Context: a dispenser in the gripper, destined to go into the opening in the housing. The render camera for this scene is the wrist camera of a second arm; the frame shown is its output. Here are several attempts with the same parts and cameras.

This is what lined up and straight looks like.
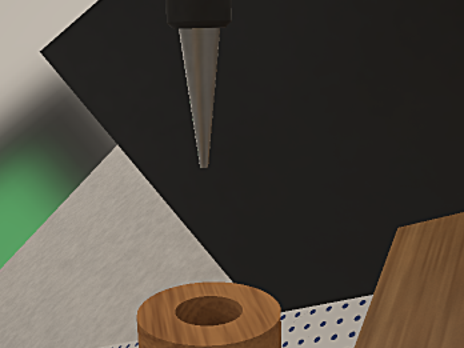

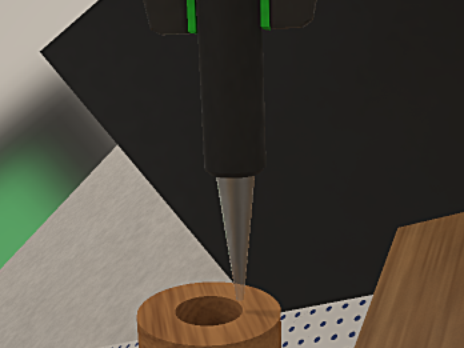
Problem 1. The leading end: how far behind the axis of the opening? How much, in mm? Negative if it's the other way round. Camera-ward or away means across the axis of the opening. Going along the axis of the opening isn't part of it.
-0.6
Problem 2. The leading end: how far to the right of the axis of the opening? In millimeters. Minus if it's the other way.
5.6
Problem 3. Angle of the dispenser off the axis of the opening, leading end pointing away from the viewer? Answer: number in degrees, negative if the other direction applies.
-1.7
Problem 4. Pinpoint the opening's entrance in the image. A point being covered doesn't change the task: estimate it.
(208, 310)
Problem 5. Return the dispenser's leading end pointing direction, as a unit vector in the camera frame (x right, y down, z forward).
[0.04, 0.98, 0.20]

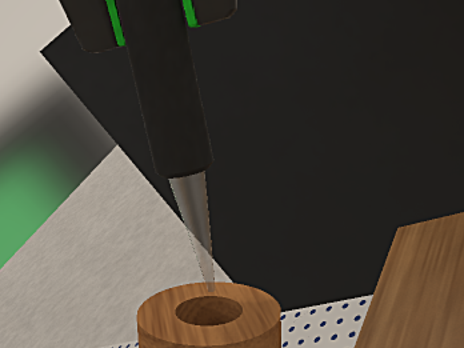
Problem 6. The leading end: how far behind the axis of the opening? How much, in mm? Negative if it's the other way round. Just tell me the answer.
3.2
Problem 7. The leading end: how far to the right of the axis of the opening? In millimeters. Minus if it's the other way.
0.7
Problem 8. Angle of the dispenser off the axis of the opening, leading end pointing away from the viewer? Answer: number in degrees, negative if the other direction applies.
-0.7
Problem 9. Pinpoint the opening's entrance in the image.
(208, 310)
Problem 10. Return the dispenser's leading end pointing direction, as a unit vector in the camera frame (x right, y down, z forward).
[0.20, 0.96, 0.22]

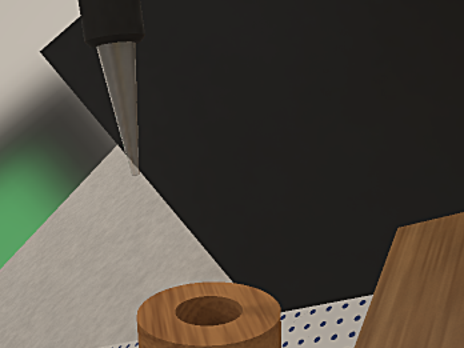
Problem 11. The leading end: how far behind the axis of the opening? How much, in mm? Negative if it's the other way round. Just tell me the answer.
5.2
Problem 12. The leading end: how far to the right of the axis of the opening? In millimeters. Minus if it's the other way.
-11.8
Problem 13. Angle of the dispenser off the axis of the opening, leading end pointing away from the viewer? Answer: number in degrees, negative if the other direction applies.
-7.2
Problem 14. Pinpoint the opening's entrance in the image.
(208, 310)
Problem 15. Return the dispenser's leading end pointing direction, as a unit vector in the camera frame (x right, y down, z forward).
[0.13, 0.98, 0.11]

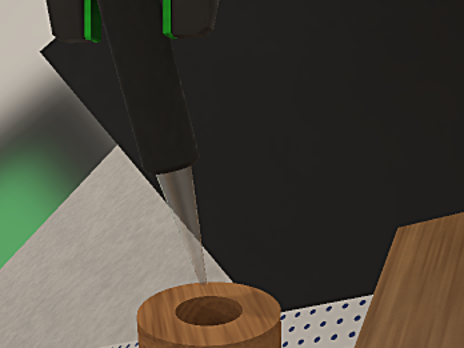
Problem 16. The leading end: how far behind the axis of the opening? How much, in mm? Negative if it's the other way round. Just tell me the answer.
5.6
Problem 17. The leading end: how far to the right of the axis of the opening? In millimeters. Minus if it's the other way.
-0.8
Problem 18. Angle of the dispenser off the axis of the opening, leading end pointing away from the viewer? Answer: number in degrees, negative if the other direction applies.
-2.5
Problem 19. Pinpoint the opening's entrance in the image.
(208, 310)
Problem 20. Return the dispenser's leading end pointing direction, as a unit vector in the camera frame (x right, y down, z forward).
[0.24, 0.95, 0.19]

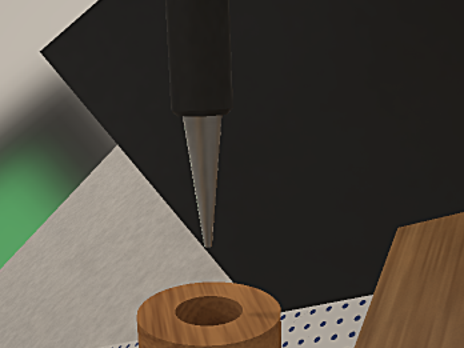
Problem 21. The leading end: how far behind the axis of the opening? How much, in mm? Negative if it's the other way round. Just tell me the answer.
0.0
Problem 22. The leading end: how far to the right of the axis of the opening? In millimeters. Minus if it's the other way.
0.2
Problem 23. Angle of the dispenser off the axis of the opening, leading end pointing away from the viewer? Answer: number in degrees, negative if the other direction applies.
-4.5
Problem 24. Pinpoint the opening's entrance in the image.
(208, 310)
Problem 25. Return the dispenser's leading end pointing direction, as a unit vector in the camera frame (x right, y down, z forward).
[0.04, 0.99, 0.15]

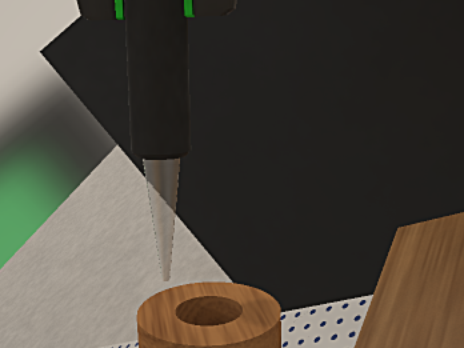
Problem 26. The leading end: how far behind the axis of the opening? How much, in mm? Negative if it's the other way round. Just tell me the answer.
3.1
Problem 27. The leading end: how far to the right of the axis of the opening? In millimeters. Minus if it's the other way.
-7.5
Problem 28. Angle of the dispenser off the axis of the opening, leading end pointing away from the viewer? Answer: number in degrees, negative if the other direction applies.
-2.6
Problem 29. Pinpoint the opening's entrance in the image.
(208, 310)
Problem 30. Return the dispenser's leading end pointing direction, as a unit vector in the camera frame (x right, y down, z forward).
[0.02, 0.98, 0.19]

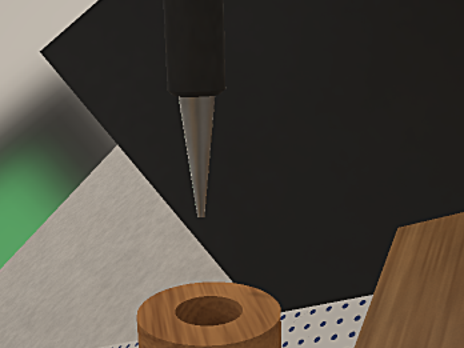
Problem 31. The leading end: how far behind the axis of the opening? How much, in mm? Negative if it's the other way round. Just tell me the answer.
9.0
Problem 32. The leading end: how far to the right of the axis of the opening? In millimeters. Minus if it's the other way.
-0.9
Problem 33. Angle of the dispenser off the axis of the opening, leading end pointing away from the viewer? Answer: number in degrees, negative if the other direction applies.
0.0
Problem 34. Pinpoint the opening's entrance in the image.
(208, 310)
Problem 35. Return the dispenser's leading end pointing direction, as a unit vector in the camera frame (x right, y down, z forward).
[0.03, 0.97, 0.23]
